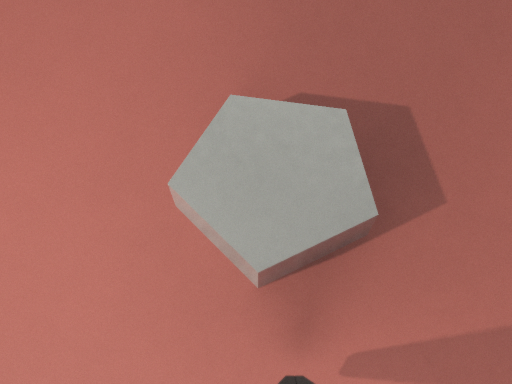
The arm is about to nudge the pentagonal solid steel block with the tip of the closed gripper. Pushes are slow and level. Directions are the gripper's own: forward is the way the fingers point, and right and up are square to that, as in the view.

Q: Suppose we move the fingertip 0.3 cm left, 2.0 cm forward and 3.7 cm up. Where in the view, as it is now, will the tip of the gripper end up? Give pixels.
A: [282, 241]

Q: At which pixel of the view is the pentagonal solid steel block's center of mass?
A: [275, 181]

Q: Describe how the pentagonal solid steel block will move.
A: It slides along with almost no turn.

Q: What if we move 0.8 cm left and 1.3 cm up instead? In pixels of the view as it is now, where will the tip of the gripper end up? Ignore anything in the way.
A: [264, 336]

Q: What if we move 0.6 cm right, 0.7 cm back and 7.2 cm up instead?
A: [319, 119]
